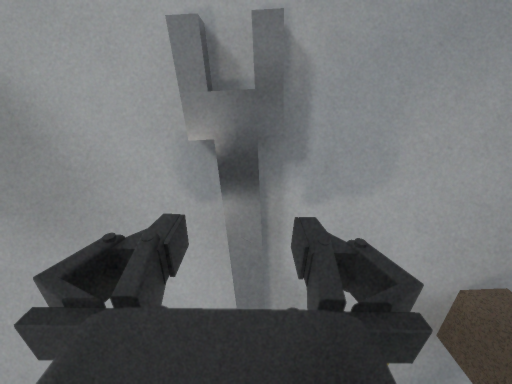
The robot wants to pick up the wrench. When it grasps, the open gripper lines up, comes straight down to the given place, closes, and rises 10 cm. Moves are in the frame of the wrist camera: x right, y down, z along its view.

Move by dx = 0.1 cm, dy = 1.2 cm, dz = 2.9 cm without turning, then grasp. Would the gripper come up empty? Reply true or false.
false
